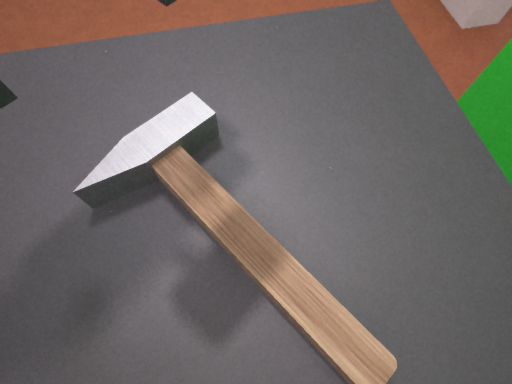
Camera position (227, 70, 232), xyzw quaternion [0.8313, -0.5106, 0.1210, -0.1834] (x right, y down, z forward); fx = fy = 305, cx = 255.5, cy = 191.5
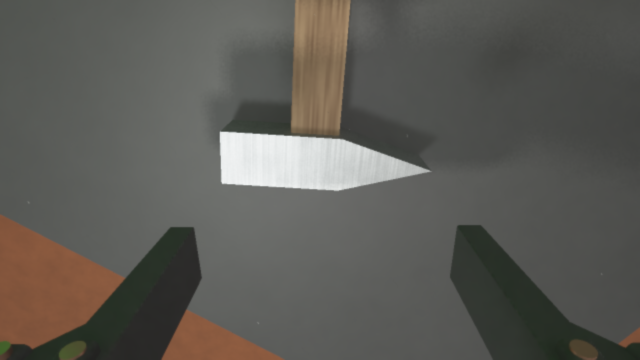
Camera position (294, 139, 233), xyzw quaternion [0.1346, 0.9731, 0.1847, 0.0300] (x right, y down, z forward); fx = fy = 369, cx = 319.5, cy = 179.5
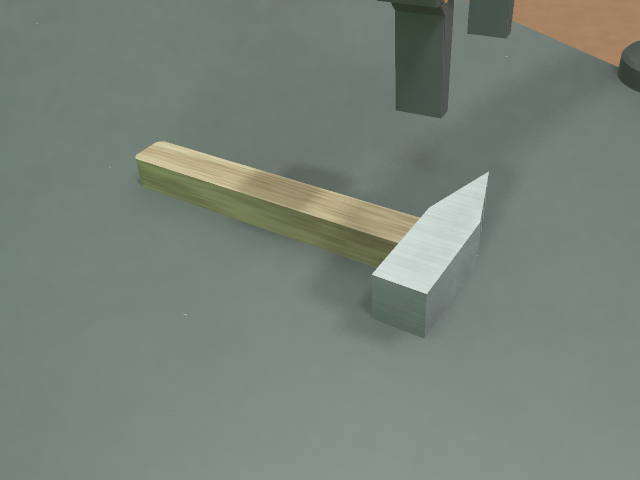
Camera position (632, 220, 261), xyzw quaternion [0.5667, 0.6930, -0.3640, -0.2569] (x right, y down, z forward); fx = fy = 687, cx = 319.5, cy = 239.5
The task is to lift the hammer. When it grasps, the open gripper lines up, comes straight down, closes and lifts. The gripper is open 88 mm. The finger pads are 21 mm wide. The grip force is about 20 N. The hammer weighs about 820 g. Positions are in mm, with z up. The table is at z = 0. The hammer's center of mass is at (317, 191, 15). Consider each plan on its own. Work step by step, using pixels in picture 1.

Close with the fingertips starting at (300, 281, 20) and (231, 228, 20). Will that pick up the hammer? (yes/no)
Open fingertips: (67, 126) and (59, 223)
Their height above the table: 20 mm
Way in: clear.
Between the pads: nothing. They close 3 mm to the side of it.
Answer: no

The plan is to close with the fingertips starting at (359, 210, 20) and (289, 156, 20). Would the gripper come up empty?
Open fingertips: (177, 109) and (186, 199)
Their height above the table: 20 mm
Way in: a finger hits the hammer at (186, 99).
Answer: Yes
